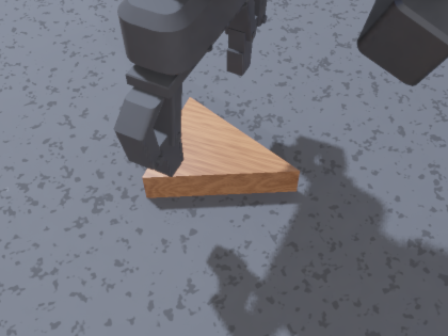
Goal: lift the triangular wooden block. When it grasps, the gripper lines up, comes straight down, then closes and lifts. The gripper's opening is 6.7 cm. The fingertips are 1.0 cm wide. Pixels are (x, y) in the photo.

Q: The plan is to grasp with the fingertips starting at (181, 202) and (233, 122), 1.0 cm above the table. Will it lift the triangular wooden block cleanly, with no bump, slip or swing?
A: Yes.
